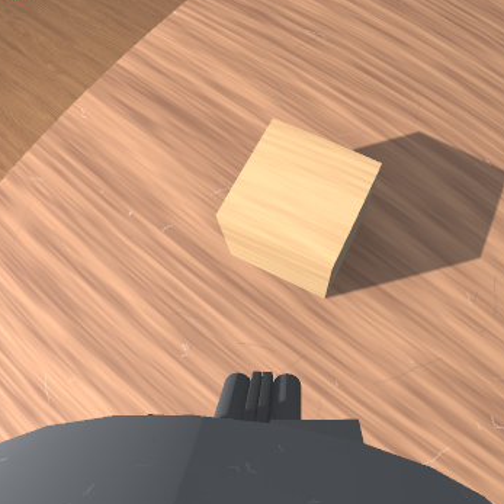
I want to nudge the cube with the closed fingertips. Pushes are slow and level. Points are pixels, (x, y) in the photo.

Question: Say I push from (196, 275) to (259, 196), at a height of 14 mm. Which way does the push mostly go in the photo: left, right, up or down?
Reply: up

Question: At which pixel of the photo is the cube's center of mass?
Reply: (300, 212)

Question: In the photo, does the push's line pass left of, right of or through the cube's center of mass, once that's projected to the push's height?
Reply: Left of it

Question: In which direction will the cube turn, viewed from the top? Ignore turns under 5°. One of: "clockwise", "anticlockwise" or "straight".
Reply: clockwise
